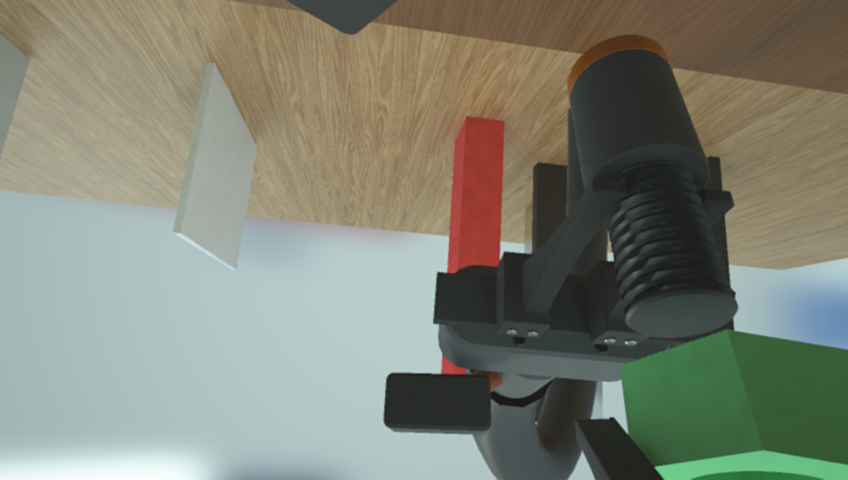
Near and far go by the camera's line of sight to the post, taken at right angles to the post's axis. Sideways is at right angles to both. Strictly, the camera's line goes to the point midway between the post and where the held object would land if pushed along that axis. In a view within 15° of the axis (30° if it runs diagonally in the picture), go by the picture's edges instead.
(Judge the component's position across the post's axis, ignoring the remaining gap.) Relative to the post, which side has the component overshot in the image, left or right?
Right
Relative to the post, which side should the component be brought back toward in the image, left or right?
Left
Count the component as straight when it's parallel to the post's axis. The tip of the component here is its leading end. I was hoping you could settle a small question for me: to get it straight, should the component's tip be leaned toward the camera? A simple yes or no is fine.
Yes
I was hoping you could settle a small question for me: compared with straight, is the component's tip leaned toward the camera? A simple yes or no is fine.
No
